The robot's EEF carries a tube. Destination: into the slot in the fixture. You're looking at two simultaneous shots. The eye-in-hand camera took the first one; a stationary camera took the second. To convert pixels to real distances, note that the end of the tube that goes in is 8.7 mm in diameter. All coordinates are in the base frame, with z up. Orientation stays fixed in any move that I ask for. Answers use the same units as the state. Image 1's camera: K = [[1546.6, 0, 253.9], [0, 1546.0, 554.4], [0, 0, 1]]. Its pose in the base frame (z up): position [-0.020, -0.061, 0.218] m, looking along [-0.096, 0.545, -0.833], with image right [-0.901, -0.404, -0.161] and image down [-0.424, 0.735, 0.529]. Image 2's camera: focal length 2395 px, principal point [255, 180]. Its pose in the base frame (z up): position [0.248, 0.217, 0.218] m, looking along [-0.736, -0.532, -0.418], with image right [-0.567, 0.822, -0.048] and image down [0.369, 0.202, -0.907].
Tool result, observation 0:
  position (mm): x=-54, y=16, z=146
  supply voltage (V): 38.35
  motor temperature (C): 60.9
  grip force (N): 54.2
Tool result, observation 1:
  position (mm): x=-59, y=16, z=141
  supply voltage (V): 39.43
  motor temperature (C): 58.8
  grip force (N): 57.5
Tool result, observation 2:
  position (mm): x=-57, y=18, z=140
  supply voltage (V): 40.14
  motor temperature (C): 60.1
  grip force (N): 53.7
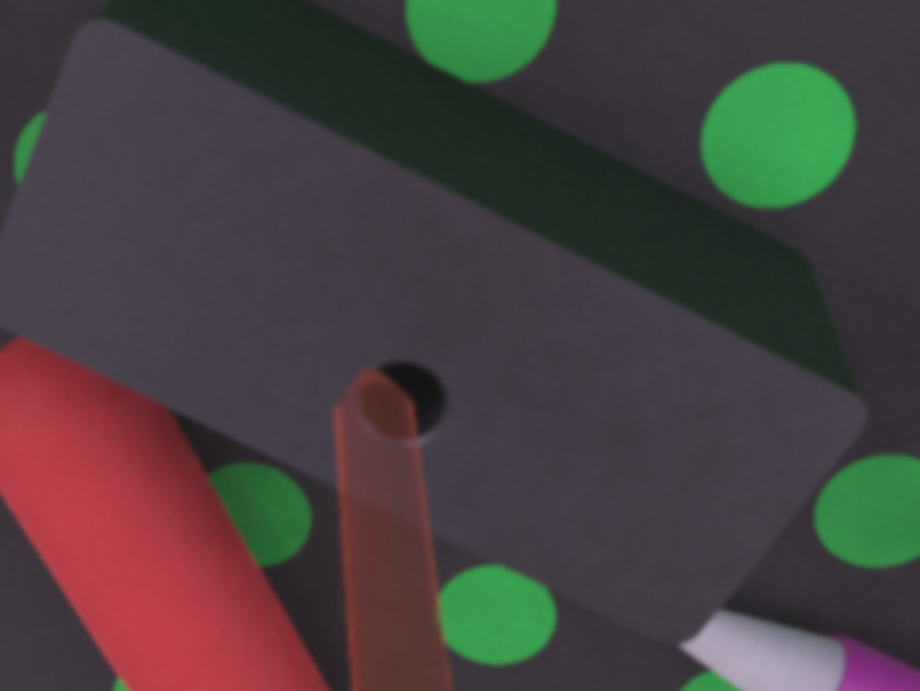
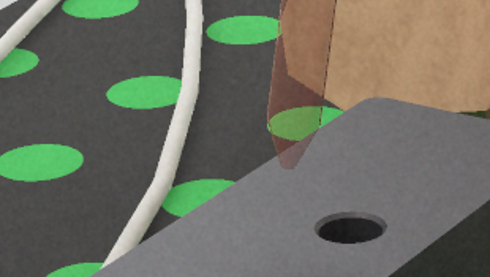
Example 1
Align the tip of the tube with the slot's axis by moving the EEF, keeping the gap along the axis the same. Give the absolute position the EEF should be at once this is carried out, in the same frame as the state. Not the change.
x=-64, y=25, z=140
